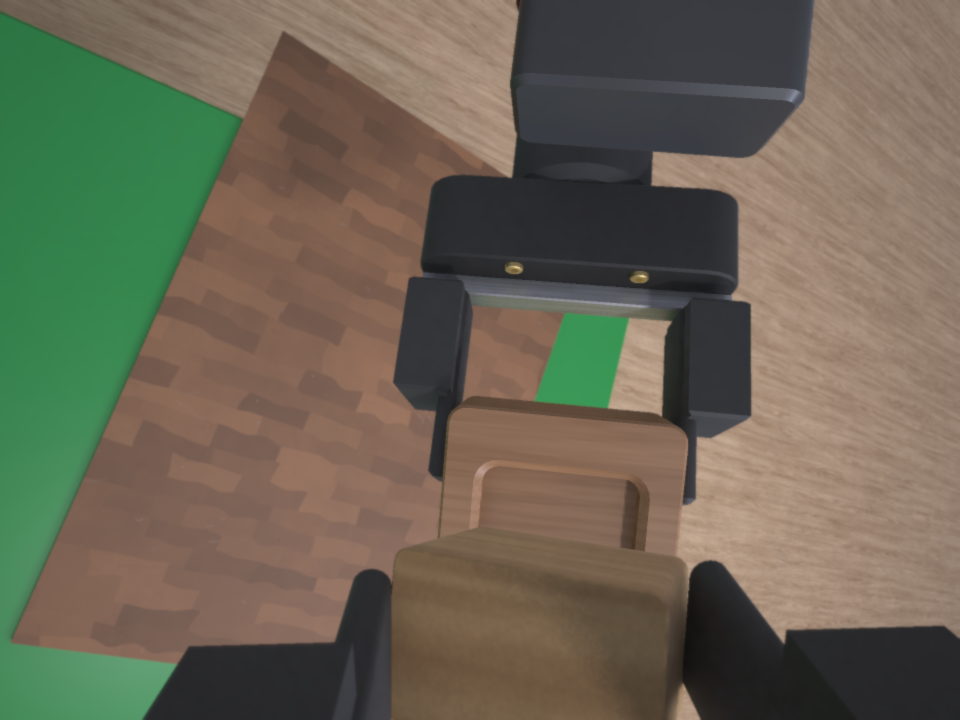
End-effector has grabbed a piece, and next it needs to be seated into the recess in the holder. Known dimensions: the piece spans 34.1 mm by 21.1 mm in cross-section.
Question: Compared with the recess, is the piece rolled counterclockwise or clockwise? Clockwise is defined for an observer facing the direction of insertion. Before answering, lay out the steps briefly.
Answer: Across its leading end, its midline runs from (466, 590) to (686, 634)
Matched to the recess, that would run from (467, 585) to (685, 639)
So it's rolled about 2° counterclockwise
Answer: Counterclockwise
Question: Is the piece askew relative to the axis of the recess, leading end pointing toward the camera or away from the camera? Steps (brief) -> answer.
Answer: Leading end at (568, 610)
20 mm back along its center line: (525, 649)
If it were straight, that would be at (576, 683)
The difference has a component of 31.5 px toward the camera
At about 8.1 px/mm, that's 31.5 / 8.1 = 3.9 mm
Its back end leans asin(3.9 / 20) = 11° that way, so its leading end points away from the camera
Answer: Away
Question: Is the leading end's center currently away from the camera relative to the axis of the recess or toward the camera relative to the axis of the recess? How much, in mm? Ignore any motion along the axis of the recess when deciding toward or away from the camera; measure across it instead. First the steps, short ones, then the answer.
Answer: Leading end at (568, 610), recess at (557, 526)
Gap along the axis ≈ 56.1 mm
Pushed straight in, it lands at (557, 509)
Its miss has a component of 16.6 px toward the camera
Scale that way ≈ 4.07 px/mm
Offset = 16.6 / 4.07 = 4.1 mm
Answer: Toward, 4.1 mm
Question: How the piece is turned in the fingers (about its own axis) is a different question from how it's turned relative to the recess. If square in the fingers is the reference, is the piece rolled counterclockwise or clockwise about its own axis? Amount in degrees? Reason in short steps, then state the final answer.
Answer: Across its leading end, its midline runs from (466, 590) to (686, 634)
Square in the fingers, that would run from (466, 602) to (685, 620)
So it's rolled about 6° clockwise
Answer: Clockwise, 6°
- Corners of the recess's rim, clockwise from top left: (482, 466), (642, 483), (632, 587), (473, 568)
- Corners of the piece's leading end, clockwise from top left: (472, 524), (689, 558), (682, 713), (461, 657)
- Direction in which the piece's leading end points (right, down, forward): [0.40, 0.13, 0.91]
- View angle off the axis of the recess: 17°
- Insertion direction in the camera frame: [0.11, -0.04, 0.99]
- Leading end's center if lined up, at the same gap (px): (567, 637)
